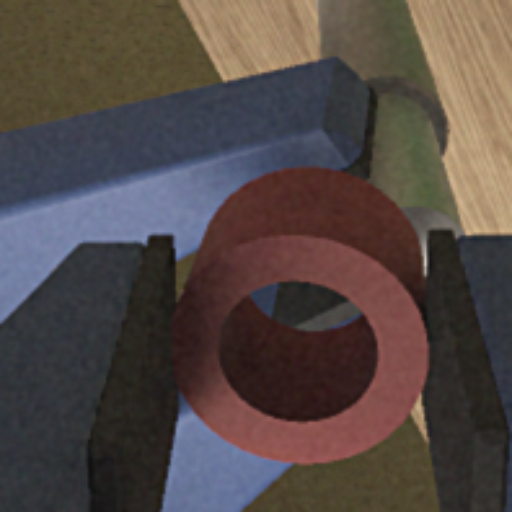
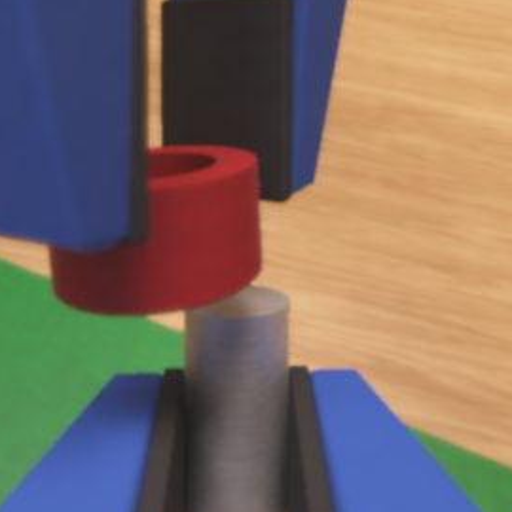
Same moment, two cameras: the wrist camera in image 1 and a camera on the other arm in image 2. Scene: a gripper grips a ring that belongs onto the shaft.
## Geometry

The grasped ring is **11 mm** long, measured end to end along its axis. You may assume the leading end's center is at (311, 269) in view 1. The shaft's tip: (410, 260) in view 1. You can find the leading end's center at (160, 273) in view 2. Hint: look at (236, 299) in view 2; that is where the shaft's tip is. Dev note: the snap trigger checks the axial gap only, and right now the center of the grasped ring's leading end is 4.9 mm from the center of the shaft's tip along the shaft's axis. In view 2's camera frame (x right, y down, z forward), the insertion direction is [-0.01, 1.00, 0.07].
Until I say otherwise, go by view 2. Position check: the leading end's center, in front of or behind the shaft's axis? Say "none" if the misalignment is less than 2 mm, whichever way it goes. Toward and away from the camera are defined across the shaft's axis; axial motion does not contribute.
In front
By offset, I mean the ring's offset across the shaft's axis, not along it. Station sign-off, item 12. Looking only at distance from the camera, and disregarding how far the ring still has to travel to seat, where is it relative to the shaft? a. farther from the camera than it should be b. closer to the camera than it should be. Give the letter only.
b
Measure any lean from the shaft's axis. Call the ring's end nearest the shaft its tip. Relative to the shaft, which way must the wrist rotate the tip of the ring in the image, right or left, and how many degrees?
Left, 4 degrees
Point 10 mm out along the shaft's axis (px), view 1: (423, 330)
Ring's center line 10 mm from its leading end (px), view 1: (299, 343)
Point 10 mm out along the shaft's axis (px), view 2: (237, 210)
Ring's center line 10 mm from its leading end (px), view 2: (152, 175)
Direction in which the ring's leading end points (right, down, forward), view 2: [0.05, 0.99, 0.16]
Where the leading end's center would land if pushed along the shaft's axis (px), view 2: (160, 321)
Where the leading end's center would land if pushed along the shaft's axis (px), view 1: (311, 238)
